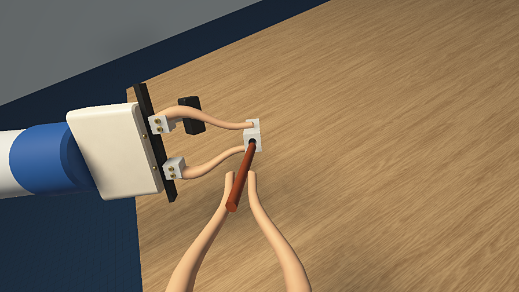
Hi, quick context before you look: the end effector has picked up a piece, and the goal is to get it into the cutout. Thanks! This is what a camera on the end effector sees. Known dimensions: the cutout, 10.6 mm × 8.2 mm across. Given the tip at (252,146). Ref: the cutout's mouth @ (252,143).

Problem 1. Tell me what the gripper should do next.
Swing the piece's rear end 10° right and 11° closer to the camera, pivoting on its tip. Roll it 3° counterclockwise, as seen from its rear end. Then push it straight in.

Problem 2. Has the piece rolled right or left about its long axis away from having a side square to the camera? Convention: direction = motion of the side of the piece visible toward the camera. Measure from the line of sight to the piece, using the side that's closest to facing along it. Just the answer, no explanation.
left

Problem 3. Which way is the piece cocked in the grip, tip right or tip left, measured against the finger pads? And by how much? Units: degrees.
right, 12°

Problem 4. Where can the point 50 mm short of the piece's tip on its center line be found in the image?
(239,183)

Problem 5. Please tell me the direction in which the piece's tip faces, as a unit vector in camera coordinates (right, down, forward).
[0.16, -0.52, 0.84]

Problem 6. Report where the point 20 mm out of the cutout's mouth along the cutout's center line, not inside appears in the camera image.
(252,150)

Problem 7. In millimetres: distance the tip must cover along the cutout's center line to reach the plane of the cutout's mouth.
Hard to tell at this size: roughly 3 to 23 mm. A closer look would settle it.

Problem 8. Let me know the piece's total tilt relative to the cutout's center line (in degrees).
15°
